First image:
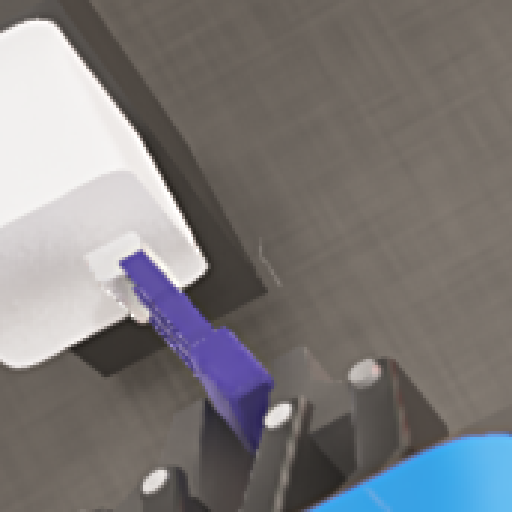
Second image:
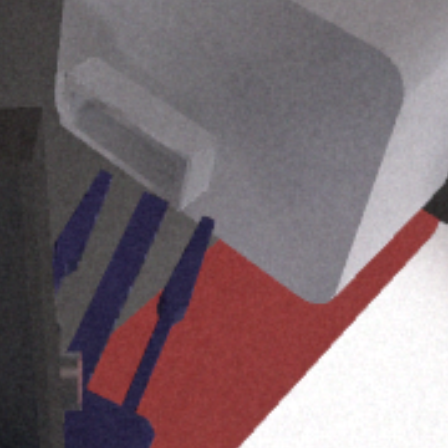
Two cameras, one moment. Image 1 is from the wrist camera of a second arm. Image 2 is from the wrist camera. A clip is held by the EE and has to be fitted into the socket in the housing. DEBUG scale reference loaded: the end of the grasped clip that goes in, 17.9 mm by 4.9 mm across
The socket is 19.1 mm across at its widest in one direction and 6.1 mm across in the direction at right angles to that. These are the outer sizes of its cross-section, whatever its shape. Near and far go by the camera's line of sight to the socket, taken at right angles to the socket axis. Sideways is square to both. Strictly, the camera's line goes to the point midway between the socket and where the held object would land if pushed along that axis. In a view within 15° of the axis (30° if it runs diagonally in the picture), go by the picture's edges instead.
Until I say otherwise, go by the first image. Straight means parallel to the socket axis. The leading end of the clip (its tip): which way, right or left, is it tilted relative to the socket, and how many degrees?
Left, 10°
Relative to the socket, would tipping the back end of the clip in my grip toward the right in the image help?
No
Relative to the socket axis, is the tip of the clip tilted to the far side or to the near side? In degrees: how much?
far side, 21°
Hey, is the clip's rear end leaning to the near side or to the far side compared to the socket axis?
near side
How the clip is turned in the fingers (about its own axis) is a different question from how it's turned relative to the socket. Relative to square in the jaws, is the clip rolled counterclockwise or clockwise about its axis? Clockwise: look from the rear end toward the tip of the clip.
clockwise
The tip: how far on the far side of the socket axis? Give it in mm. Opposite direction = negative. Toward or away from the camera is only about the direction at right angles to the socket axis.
-9.7
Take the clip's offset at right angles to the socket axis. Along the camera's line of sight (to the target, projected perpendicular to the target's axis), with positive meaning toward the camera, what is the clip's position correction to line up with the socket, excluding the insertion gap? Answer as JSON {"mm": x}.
{"mm": -9.7}
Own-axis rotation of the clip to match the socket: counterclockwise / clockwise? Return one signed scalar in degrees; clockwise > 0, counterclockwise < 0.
-9
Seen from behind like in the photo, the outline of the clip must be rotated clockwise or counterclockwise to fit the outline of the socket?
counterclockwise
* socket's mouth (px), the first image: (144, 293)
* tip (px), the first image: (146, 286)
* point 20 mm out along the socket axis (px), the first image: (194, 386)
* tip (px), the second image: (154, 203)
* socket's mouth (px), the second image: (120, 141)
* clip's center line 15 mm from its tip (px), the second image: (108, 302)
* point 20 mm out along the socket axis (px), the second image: (11, 216)
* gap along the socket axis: 3.4 mm
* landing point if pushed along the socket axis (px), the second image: (171, 190)
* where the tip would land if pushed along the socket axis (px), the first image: (137, 270)
